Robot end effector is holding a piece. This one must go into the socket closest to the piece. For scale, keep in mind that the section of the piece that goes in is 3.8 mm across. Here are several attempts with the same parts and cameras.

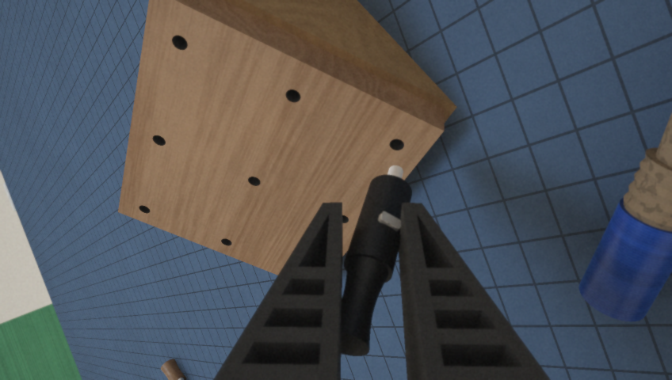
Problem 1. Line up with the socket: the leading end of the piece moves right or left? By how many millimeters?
Left, 0.8 mm
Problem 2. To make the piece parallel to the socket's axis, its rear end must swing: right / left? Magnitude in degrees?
Right, 6°
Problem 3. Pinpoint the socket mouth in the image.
(396, 144)
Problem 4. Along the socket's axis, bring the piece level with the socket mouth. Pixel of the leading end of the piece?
(399, 148)
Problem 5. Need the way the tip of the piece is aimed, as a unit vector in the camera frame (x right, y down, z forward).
[0.27, -0.70, 0.66]

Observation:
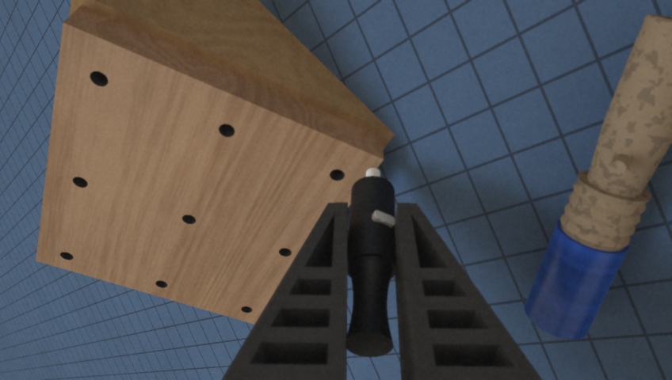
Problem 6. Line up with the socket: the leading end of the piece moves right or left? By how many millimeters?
Left, 9.6 mm
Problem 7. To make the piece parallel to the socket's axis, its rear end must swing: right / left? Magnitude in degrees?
Right, 2°
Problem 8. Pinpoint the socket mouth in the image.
(337, 175)
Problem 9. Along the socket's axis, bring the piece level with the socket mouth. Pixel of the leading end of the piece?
(373, 171)
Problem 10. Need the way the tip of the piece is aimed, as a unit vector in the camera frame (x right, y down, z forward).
[0.07, -0.68, 0.73]

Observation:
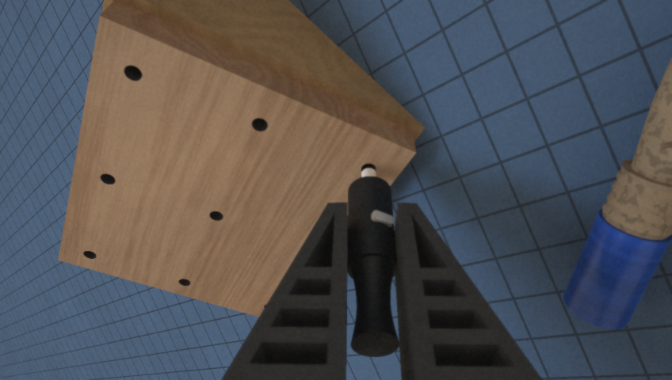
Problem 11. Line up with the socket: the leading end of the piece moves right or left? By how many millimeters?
0.0 mm
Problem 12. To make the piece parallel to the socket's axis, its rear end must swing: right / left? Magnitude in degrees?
0°
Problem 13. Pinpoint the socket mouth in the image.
(368, 169)
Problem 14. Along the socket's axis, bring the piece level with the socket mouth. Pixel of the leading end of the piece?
(368, 169)
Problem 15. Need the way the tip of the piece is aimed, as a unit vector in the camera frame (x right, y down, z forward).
[0.02, -0.68, 0.73]

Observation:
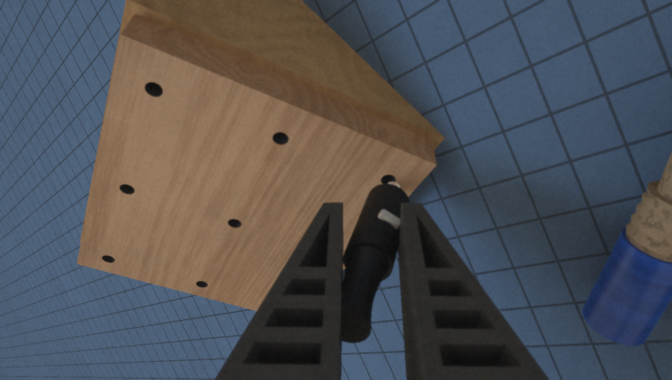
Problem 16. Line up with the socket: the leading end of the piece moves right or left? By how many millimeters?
Left, 1.2 mm
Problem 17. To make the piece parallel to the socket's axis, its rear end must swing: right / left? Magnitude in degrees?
Right, 12°
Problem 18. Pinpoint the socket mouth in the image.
(388, 180)
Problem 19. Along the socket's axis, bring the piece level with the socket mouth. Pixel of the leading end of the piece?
(393, 184)
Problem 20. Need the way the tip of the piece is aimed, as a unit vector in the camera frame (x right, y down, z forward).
[0.26, -0.51, 0.82]

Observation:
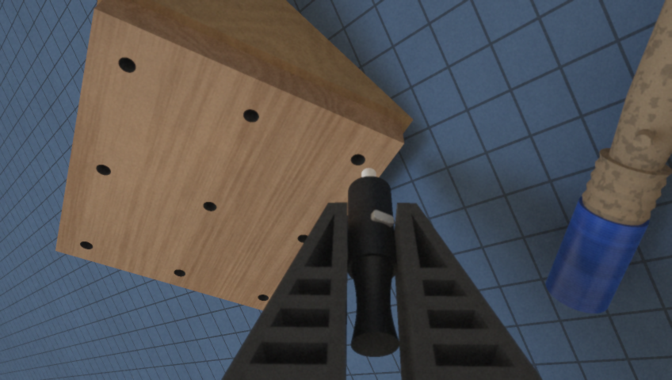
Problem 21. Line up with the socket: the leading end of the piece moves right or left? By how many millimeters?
Left, 2.8 mm
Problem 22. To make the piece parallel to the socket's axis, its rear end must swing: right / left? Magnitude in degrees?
0°
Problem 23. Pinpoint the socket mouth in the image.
(358, 159)
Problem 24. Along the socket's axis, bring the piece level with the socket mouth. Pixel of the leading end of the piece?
(368, 159)
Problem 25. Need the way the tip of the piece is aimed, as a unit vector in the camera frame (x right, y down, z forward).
[0.02, -0.68, 0.73]

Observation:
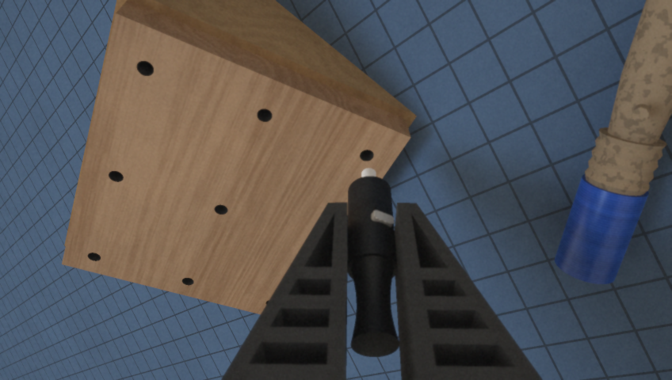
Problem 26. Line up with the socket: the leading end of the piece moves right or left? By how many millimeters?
Right, 0.2 mm
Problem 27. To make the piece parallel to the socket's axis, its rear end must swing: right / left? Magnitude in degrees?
Right, 4°
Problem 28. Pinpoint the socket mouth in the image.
(366, 155)
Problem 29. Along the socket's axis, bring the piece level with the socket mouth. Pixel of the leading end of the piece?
(365, 149)
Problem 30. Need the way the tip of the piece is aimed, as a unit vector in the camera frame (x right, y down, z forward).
[0.02, -0.68, 0.73]

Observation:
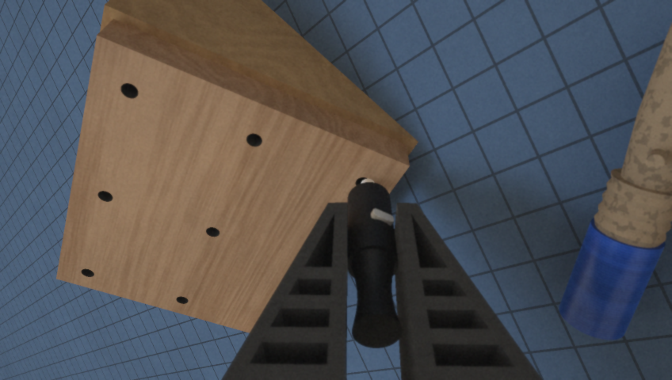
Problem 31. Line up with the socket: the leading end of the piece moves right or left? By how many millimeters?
Left, 1.3 mm
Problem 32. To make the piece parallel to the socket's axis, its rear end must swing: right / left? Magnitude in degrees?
Left, 1°
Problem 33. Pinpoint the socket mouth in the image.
(362, 183)
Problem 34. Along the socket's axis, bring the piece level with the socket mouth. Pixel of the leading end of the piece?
(367, 183)
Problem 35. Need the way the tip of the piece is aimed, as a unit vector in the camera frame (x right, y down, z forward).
[0.01, -0.55, 0.83]
